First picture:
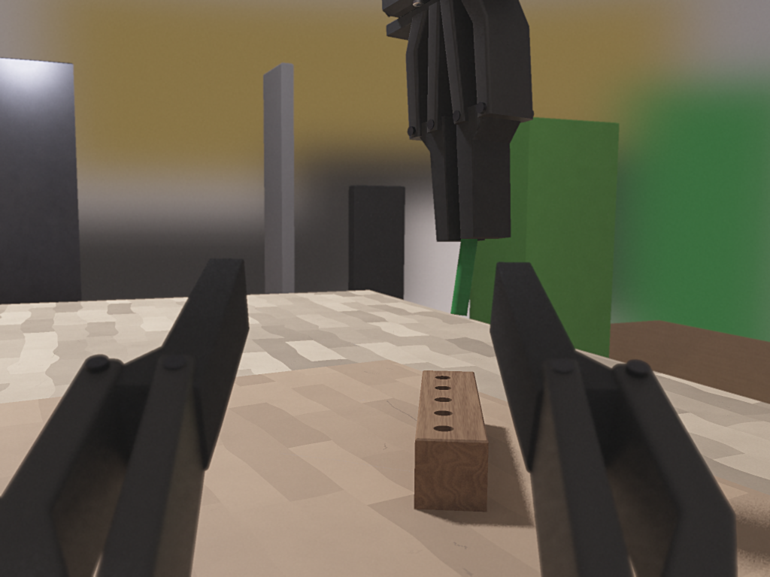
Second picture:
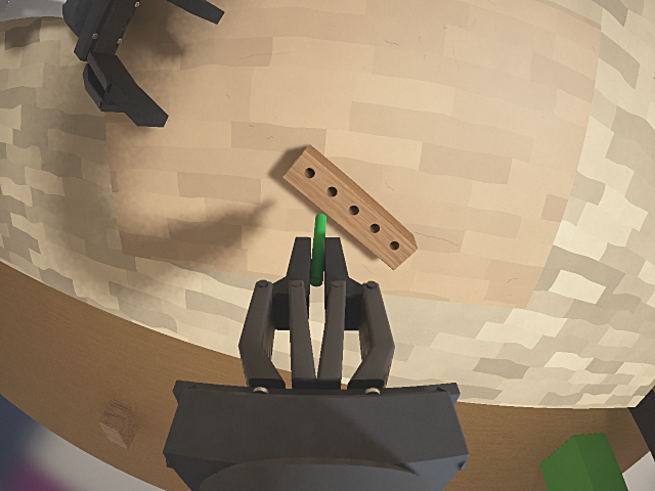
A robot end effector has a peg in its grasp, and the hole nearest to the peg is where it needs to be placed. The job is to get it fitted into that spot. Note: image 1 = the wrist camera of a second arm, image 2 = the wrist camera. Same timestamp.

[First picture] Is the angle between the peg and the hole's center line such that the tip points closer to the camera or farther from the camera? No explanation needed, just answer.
Closer
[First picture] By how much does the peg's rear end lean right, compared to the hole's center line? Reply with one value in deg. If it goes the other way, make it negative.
6.9
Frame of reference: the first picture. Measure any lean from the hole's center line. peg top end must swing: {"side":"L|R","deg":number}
{"side":"L","deg":6.9}
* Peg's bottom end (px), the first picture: (458, 314)
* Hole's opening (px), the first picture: (443, 413)
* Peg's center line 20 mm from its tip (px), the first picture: (465, 270)
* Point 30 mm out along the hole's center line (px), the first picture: (444, 347)
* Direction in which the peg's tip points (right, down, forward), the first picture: [-0.15, 0.99, -0.08]
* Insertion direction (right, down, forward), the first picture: [-0.01, 0.99, 0.11]
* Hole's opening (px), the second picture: (332, 191)
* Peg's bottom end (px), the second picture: (320, 218)
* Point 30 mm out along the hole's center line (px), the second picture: (328, 204)
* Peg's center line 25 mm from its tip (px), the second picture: (319, 241)
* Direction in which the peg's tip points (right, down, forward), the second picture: [0.04, -0.65, 0.76]
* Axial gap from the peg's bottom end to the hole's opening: 44.6 mm
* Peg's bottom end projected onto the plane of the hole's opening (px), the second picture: (327, 197)
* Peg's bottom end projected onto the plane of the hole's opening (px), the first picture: (456, 413)
